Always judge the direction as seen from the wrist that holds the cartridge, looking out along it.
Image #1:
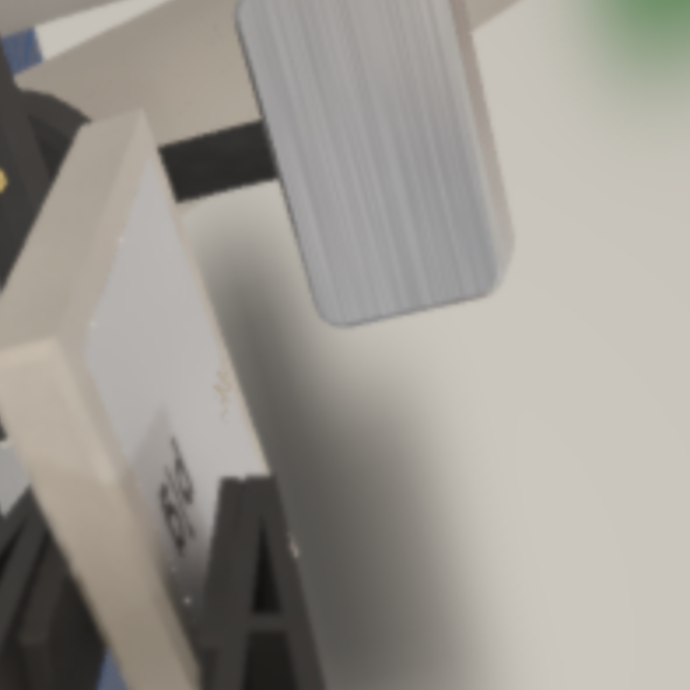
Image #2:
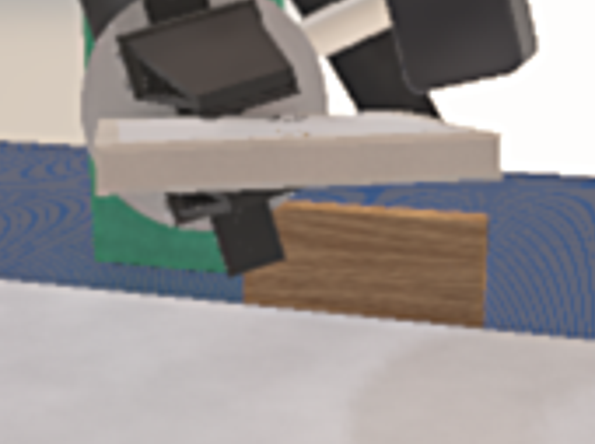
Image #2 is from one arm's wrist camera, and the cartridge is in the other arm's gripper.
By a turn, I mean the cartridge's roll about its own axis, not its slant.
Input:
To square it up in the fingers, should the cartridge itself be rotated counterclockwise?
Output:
no

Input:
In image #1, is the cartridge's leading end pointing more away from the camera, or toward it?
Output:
away
